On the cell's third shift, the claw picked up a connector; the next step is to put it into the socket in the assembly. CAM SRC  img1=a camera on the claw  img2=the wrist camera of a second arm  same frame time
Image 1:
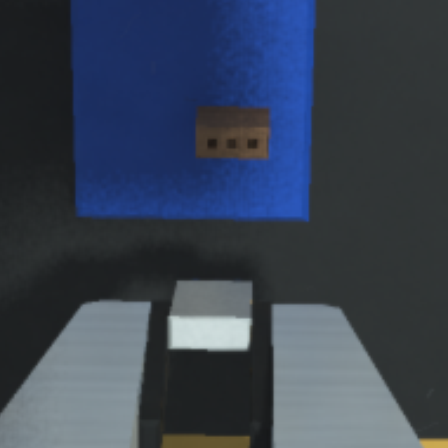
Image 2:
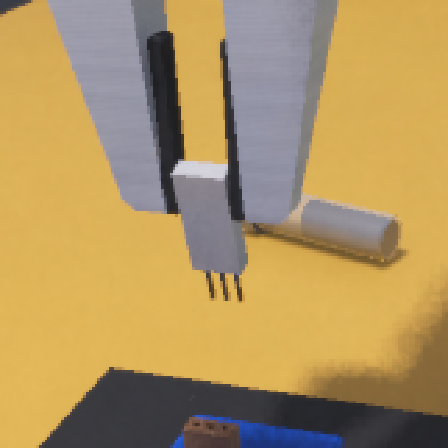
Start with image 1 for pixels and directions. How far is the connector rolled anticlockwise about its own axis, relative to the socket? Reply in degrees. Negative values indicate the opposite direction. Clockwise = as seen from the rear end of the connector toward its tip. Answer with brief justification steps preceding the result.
Across its tip, its midline runs from (192, 281) to (241, 282)
Matched to the socket, that would run from (192, 281) to (241, 282)
So it's rolled about 0°
So: 0

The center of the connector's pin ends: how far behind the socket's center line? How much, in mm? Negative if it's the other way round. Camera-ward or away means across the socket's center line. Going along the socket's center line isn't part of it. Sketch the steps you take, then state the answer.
Image 1: tip at (216, 282), socket at (232, 144)
Image 2: tip at (227, 299), socket at (210, 425)
Let g be the gap along the axis, d the offset away from image 1's camera, and s the offset to the right in image 1
s ≈ -1.1 mm
In image 1 it looks 16.4 mm out along the axis: 0.37 g + 0.93 d + 0.01 s = 16.4
In image 2 it looks 21.1 mm out along the axis: 0.83 g + 0.49 d + 0.26 s = 21.1
Solving: g = 20.1 mm, d = 9.7 mm
So: 9.7

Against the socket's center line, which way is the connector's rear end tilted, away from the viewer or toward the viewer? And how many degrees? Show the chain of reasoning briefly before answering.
Tip at (216, 282)
20 mm back along its center line: (211, 323)
If it were straight, that would be at (212, 362)
The difference has a component of 36.9 px toward the viewer
At about 8.16 px/mm, that's 36.9 / 8.16 = 4.5 mm
Its rear end leans asin(4.5 / 20) = 13° that way, so its tip points away from the viewer
So: toward, 13°

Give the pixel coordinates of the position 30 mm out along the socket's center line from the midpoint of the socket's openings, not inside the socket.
(227, 243)

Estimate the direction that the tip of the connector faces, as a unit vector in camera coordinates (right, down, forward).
[0.02, -0.20, 0.98]

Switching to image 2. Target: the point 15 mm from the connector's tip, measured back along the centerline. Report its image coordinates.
(212, 223)

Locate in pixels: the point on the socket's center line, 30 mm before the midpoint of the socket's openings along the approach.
(190, 266)

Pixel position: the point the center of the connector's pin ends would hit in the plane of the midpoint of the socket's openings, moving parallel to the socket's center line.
(236, 398)

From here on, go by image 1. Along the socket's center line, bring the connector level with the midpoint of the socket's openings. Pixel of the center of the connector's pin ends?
(220, 214)
